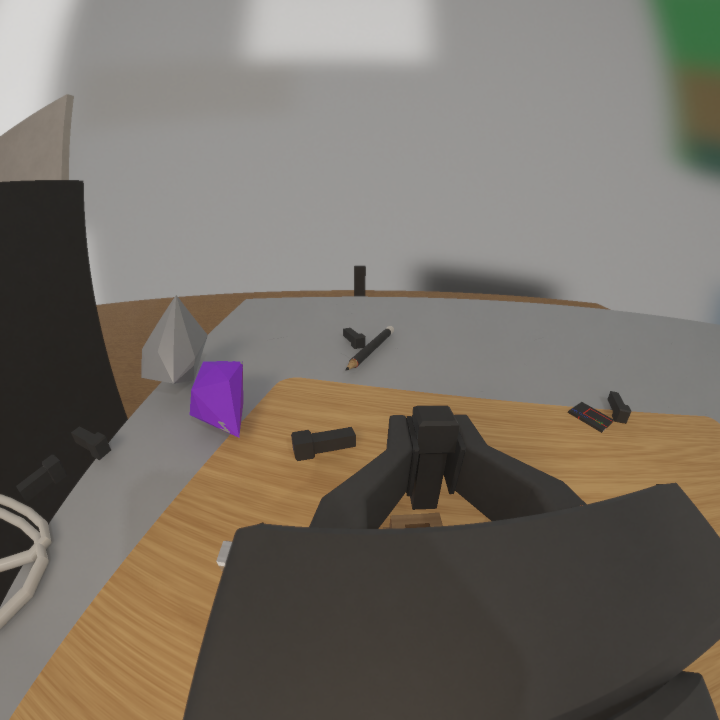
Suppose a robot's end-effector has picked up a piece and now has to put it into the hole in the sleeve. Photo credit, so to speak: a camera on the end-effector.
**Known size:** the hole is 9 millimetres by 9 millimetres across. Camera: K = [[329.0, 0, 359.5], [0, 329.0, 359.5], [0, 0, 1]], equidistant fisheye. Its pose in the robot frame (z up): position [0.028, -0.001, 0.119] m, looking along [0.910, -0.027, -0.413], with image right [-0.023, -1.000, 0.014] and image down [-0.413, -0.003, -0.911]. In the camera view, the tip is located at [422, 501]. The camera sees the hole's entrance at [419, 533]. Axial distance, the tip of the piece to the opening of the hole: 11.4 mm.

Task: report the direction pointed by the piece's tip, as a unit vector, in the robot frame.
[-0.10, 0.00, -1.00]
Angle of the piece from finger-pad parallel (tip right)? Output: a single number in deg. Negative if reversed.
0
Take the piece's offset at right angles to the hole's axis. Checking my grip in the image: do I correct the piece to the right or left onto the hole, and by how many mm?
Right, 1.3 mm
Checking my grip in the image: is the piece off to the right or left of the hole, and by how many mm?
Left, 1.3 mm
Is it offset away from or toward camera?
Away
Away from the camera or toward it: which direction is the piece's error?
Away from the camera.
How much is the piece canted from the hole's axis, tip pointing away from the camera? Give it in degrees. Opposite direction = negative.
-5
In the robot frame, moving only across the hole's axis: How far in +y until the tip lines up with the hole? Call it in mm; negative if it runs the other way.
+0.6
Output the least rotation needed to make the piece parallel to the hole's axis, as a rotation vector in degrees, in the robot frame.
[0, -6, 0]
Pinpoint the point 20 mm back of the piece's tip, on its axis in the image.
[430, 453]
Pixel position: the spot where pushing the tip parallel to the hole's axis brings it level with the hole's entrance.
[418, 521]
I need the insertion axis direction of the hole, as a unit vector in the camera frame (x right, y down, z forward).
[-0.01, 0.91, 0.41]
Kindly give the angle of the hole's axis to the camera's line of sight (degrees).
36
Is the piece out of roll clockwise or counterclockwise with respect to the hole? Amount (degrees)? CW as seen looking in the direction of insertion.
1 degree clockwise
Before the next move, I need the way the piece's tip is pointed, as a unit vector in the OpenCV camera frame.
[-0.02, 0.95, 0.32]
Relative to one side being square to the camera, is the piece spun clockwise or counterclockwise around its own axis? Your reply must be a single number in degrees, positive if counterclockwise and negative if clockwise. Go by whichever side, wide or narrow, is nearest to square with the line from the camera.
+15
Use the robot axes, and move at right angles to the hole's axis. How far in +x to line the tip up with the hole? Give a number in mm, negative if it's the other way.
-5.7
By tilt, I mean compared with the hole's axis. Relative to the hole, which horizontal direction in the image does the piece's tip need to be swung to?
Left
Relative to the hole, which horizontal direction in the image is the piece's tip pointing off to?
Right
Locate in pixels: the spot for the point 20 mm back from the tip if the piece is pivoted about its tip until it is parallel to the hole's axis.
[431, 457]
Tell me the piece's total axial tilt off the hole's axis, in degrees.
6
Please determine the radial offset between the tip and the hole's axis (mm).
5.7
